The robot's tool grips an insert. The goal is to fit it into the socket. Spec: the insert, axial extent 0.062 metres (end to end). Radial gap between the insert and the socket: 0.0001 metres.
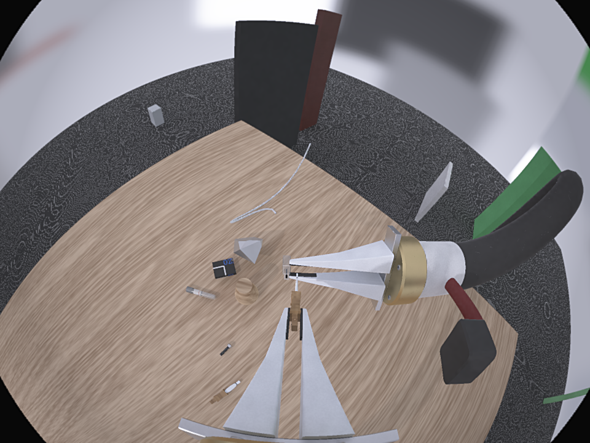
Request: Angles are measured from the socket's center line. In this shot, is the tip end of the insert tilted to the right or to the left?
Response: It's tilted to the right.

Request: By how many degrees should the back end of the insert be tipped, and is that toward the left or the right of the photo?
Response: 3.9°, toward the right.

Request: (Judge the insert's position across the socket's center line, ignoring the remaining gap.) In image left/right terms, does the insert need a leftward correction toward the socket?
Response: Yes
